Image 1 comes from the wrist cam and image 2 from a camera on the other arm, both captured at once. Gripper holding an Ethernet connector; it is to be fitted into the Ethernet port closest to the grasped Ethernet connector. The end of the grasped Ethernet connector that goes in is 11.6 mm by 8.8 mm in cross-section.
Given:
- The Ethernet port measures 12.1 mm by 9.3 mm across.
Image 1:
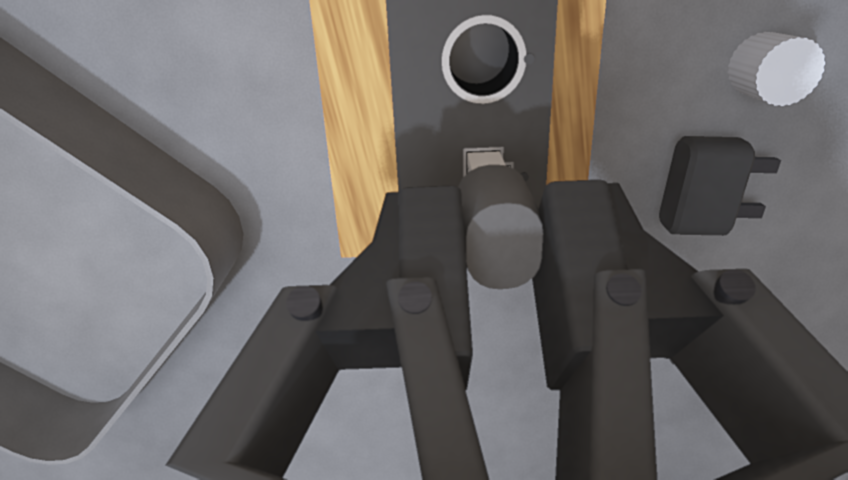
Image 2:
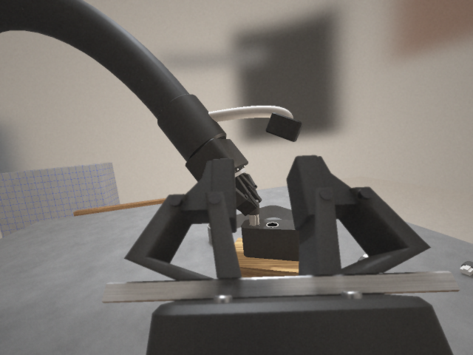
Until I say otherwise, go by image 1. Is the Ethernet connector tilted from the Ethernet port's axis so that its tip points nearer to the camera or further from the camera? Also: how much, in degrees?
0°
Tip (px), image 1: (483, 178)
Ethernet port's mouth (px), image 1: (483, 178)
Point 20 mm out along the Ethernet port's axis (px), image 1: (494, 216)
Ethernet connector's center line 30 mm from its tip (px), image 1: (502, 242)
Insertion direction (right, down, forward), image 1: [-0.01, -0.44, 0.90]
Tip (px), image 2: (254, 224)
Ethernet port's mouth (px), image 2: (254, 224)
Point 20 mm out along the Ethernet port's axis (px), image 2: (253, 210)
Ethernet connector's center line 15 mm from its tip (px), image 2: (253, 213)
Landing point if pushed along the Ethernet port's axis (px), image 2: (254, 224)
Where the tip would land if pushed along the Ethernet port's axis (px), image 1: (483, 178)
